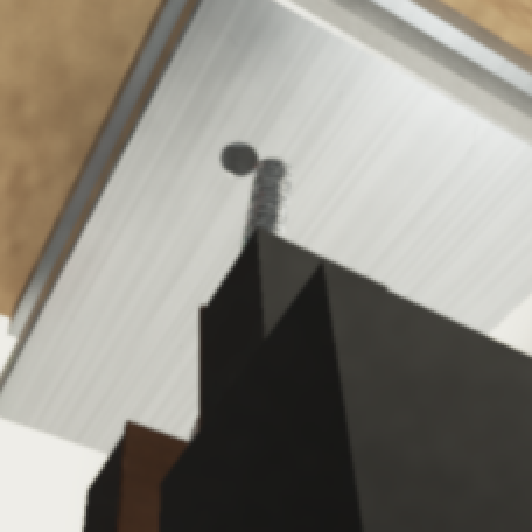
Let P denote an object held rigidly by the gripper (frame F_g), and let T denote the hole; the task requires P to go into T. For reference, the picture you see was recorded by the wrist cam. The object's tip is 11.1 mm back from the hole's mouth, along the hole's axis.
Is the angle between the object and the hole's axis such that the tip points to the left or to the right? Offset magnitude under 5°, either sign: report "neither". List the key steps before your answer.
Tip at [273, 170]
10 mm back along its center line: [261, 246]
If it were straight, that would be at [274, 233]
The difference has a component of 12.3 px to the left
At about 10.57 px/mm, that's 12.3 / 10.57 = 1.2 mm
Its rear end leans asin(1.2 / 10) = 7° that way, so its tip points to the right
=> right
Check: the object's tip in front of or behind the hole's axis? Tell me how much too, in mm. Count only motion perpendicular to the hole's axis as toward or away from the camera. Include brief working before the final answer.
Tip at [273, 170], hole at [238, 159]
Gap along the axis ≈ 11.1 mm
Pushed straight in, it lands at [273, 110]
Its miss has a component of 50.1 px toward the viewer
Scale that way ≈ 8.12 px/mm
Offset = 50.1 / 8.12 = 6.2 mm
=> 6.2 mm in front
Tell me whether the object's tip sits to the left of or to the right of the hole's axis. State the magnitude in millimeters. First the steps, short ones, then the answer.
Tip at [273, 170], hole at [238, 159]
Gap along the axis ≈ 11.1 mm
Pushed straight in, it lands at [273, 110]
Its miss has a component of 34.0 px to the right
Scale that way ≈ 9.05 px/mm
Offset = 34.0 / 9.05 = 3.8 mm
=> 3.8 mm right
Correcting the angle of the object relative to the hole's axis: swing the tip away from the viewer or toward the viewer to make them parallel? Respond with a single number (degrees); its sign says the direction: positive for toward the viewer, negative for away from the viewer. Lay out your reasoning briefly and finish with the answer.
If it were straight, the object would be seen about 34° from end-on
It's seen about 44° from end-on
Its rear end leans 44 - 34 = 10° away from the viewer, so its tip points toward the viewer
=> -10
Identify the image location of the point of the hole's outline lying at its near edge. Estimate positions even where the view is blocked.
[238, 143]
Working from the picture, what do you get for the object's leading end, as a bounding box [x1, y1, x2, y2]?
[254, 156, 292, 185]
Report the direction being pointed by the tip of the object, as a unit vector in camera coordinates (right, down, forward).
[0.14, -0.87, 0.47]
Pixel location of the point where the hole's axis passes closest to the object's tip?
[236, 221]
